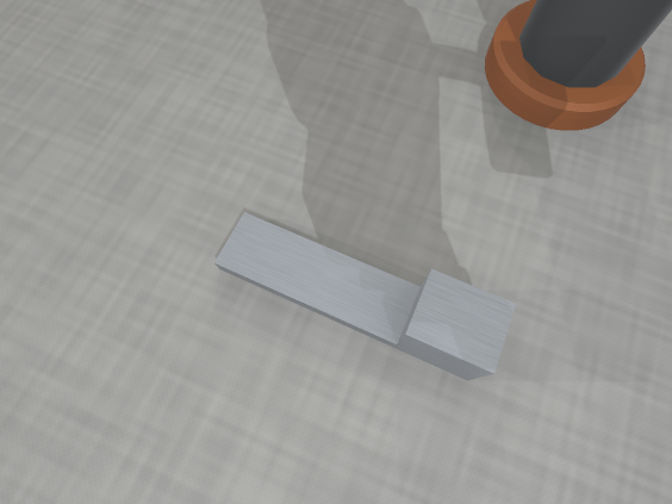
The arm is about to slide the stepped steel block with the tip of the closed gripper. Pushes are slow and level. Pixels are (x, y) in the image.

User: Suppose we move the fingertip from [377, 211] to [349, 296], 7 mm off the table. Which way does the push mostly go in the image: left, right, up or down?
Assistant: down

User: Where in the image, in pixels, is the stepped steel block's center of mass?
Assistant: [391, 305]

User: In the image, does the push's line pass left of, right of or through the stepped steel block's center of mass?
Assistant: Left of it

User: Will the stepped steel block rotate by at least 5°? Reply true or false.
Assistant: true
